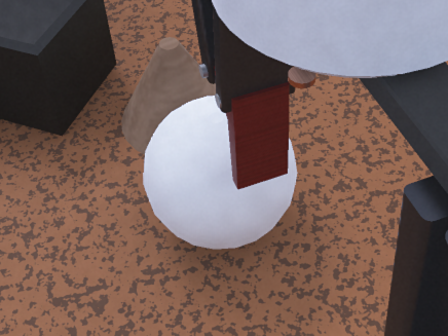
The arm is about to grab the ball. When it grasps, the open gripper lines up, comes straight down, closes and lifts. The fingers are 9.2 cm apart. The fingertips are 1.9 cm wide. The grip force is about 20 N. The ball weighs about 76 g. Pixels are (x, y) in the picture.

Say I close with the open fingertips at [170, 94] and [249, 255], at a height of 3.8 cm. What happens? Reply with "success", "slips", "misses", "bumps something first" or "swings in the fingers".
success
